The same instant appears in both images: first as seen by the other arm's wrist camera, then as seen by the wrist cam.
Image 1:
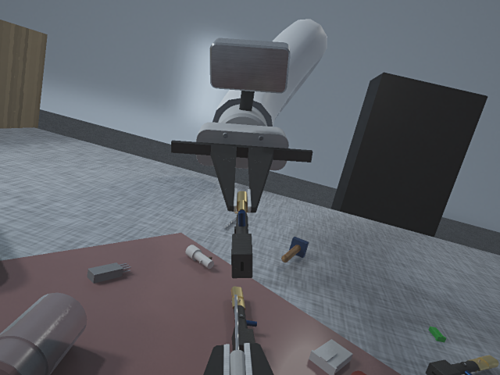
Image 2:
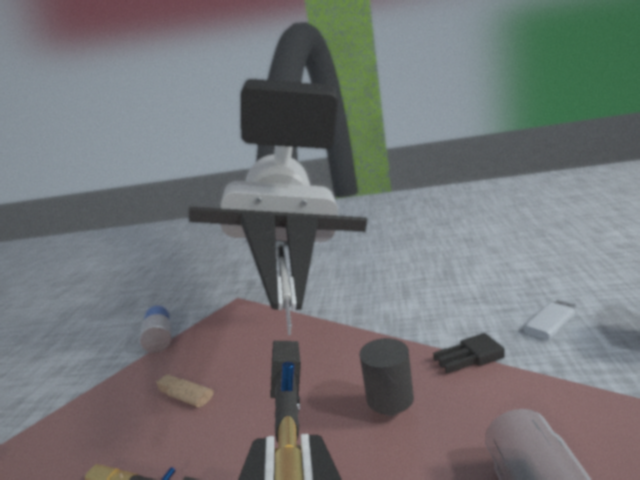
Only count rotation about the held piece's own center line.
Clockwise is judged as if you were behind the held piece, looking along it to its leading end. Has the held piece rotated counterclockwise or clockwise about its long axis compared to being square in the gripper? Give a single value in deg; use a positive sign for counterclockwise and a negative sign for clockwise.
-4.9

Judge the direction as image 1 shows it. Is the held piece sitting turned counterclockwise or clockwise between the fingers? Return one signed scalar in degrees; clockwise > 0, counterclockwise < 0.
-4.9

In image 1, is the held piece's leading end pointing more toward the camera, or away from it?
Toward

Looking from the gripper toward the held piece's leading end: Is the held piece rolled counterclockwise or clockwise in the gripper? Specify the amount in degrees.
4.9° clockwise
